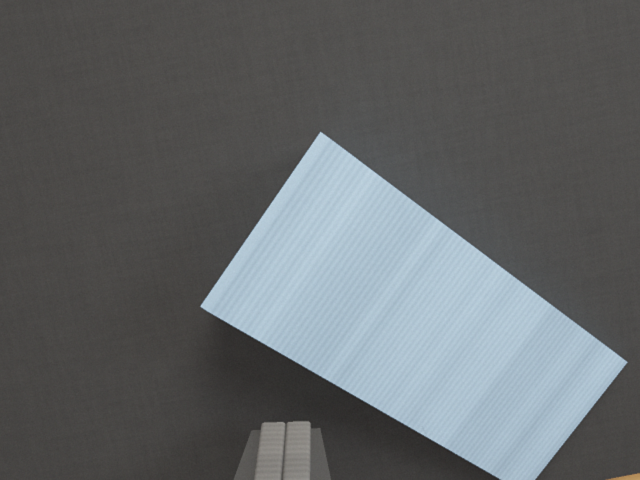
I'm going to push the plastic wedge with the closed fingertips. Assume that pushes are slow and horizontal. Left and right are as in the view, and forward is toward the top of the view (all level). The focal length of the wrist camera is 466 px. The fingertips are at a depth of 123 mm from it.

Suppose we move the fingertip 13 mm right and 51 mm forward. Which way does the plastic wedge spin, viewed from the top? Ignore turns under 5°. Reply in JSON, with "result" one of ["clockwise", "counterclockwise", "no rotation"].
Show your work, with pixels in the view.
The push goes from (287, 445) to (338, 255).
In the view, it goes mostly up.
The center of mass is at (388, 301).
The push's line passes left of the center of mass.
Pushing up, left of the center of mass, turns it clockwise.
Answer: {"result": "clockwise"}

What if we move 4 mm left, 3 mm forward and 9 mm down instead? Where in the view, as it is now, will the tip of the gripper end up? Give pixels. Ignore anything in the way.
(275, 417)

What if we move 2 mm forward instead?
(287, 439)

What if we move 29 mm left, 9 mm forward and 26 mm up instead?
(139, 472)

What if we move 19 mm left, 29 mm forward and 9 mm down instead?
(219, 327)
